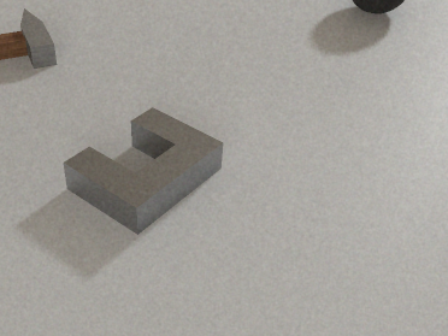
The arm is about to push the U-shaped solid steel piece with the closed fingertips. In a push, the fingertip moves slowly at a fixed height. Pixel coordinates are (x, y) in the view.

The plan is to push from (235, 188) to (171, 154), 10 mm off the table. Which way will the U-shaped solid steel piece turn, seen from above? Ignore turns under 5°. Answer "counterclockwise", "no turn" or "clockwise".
counterclockwise
